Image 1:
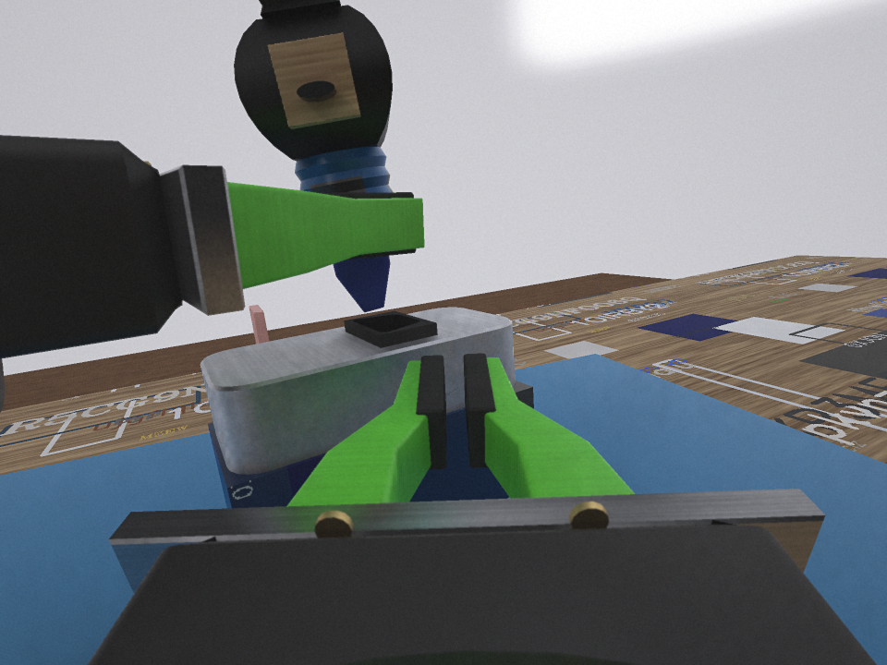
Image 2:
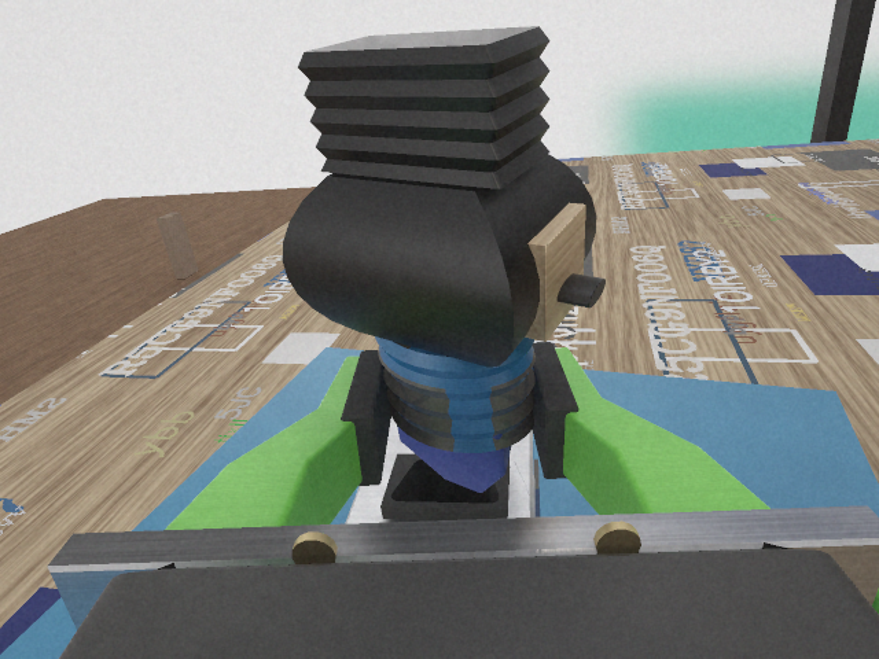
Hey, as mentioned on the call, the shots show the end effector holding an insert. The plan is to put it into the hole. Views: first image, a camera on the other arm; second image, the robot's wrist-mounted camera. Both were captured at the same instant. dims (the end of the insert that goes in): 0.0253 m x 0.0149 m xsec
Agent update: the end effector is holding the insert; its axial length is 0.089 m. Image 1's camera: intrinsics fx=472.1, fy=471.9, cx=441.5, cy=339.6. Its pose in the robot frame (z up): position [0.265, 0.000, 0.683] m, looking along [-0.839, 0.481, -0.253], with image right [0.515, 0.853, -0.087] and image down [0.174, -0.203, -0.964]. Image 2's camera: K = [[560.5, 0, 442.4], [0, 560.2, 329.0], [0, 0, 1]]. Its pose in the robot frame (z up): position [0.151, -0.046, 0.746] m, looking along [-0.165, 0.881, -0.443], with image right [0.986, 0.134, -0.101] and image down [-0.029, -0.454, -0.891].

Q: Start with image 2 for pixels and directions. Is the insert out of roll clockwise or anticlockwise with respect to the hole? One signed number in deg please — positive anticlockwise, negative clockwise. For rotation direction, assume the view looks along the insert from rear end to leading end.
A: -24
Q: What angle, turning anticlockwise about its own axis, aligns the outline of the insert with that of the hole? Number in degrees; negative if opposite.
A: +24
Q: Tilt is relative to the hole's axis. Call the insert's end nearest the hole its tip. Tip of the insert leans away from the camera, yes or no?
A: Yes
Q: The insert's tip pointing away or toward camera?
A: away
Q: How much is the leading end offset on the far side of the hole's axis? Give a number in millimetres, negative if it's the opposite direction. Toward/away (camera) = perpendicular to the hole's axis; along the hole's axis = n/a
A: -7.6
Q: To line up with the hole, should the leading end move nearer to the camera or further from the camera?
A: Further
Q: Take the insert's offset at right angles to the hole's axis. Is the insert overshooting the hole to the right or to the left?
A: right
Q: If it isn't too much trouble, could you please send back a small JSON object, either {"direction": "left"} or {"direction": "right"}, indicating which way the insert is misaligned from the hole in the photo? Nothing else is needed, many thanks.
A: {"direction": "right"}
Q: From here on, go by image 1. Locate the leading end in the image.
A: (374, 306)
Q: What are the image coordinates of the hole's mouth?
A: (387, 321)
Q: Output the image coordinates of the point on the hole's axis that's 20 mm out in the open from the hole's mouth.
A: (380, 258)
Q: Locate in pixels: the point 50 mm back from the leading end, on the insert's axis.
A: (332, 125)
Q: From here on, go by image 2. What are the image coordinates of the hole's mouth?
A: (447, 479)
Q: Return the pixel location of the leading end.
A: (468, 476)
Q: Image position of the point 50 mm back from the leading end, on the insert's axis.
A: (446, 283)
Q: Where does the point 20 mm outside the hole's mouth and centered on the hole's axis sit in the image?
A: (439, 412)
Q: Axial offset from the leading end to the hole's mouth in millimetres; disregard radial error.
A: 6.8 mm
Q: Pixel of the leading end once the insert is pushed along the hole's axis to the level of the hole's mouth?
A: (470, 499)
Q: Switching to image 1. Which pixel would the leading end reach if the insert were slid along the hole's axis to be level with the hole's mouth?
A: (376, 328)
